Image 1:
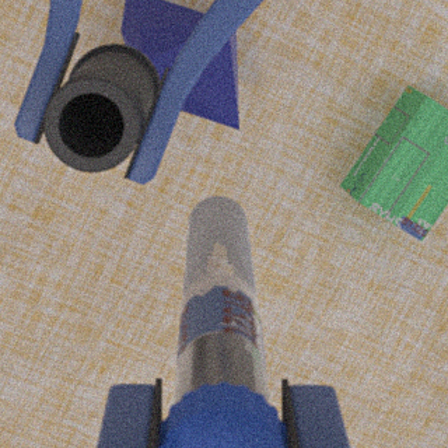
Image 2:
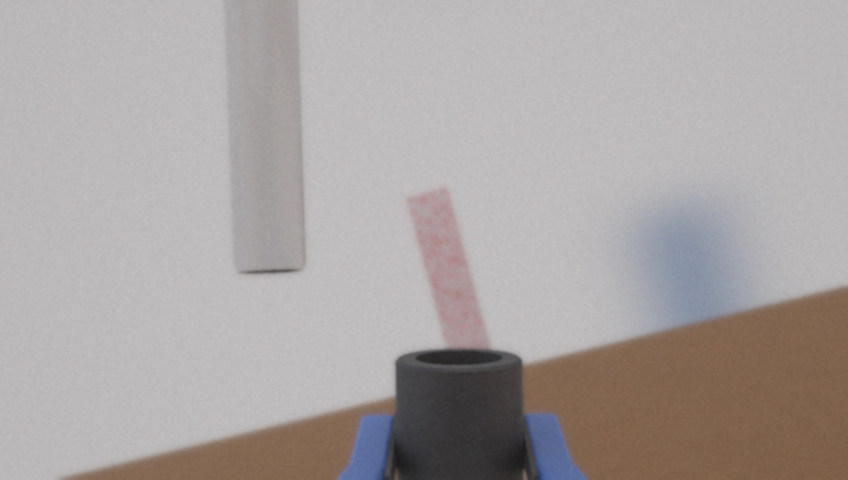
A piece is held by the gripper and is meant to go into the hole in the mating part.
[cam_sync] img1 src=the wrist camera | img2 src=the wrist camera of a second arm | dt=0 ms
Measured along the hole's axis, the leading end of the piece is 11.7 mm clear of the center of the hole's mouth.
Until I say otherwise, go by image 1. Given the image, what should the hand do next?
Move the piece 23.0 mm left and 15.1 mm up in the image. Then push it straight in.

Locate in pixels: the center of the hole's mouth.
(91, 125)

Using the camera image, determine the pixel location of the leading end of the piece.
(217, 224)

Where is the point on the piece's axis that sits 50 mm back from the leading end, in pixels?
(219, 312)

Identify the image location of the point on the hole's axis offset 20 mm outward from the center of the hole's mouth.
(78, 145)

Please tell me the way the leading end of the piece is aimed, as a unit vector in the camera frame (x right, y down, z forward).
[0.03, -0.19, 0.98]

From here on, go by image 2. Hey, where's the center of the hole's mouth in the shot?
(458, 357)

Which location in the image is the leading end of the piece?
(270, 271)

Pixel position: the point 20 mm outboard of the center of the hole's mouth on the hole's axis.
(456, 211)

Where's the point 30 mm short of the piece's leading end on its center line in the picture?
(263, 61)

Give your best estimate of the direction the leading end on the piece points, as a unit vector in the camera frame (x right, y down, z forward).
[0.03, 1.00, 0.04]

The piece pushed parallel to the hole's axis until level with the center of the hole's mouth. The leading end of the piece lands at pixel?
(271, 352)

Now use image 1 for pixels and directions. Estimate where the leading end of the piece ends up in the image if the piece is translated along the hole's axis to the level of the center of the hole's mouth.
(218, 208)

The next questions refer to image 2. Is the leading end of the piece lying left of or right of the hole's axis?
left
